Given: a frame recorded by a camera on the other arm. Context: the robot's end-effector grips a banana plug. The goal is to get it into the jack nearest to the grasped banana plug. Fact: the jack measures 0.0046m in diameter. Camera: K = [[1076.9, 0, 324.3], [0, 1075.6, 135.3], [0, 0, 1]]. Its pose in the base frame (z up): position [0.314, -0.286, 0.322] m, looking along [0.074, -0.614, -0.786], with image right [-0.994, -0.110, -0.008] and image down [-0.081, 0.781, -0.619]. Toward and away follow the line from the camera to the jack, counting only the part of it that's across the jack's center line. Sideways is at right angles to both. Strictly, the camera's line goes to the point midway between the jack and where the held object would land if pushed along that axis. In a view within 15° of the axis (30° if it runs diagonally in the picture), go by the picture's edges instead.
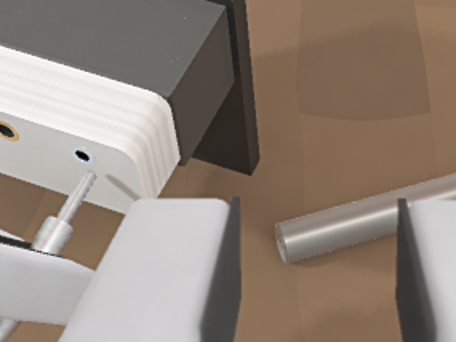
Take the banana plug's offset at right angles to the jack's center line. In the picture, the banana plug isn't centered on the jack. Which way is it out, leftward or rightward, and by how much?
Rightward, 4.7 mm

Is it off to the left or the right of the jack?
right

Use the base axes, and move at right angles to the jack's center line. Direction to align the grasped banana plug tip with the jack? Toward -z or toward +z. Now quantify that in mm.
+z, 3.2 mm

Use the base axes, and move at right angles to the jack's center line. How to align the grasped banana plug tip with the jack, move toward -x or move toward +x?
+x

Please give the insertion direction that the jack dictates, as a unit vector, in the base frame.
[-0.26, -0.97, 0.00]

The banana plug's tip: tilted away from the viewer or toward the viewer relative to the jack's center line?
Toward

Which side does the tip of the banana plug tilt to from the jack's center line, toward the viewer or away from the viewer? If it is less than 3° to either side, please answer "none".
Toward

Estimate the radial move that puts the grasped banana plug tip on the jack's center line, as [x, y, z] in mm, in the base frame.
[3.4, -0.9, 3.2]

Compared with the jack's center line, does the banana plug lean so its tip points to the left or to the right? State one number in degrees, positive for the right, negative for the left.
-2

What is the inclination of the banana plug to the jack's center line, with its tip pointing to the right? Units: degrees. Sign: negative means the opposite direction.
-2
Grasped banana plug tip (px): [91, 172]
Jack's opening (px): [82, 155]
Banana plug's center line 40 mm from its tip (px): [19, 293]
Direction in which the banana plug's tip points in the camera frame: [0.37, -0.79, 0.49]
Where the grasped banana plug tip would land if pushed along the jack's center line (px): [95, 166]
